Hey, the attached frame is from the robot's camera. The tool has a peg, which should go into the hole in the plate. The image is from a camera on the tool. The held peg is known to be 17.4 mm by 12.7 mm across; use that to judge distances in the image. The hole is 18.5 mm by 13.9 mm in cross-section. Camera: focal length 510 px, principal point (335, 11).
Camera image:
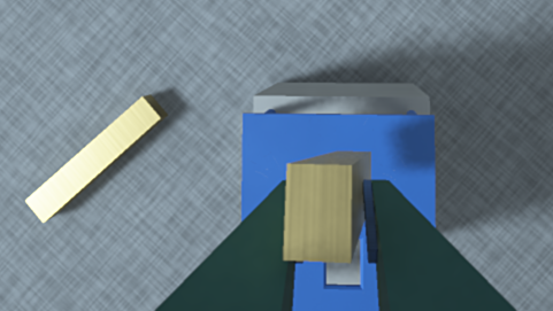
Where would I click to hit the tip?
(354, 175)
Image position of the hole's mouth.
(343, 263)
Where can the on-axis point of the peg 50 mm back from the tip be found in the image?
(341, 188)
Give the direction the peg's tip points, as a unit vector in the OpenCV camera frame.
[0.11, 0.24, 0.97]
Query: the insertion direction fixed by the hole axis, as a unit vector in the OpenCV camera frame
[0.04, 0.05, 1.00]
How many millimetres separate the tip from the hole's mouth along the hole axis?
17 mm
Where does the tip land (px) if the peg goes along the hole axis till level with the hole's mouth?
(354, 164)
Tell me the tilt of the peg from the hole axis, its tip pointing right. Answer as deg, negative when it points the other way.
4
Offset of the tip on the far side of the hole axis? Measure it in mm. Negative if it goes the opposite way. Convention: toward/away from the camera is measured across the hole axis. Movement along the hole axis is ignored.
-40
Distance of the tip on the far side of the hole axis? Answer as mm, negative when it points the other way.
-40
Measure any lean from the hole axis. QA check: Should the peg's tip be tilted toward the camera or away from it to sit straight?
The tip should be tilted 11° toward the camera.
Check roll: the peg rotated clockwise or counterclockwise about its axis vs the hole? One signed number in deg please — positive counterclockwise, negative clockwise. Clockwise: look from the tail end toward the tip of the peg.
0
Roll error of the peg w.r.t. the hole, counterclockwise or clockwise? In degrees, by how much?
0°
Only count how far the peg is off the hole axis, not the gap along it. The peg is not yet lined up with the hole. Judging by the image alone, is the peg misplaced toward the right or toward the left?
Toward the right
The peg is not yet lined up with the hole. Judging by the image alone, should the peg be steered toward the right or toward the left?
Toward the left
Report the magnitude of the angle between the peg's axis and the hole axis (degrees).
11°
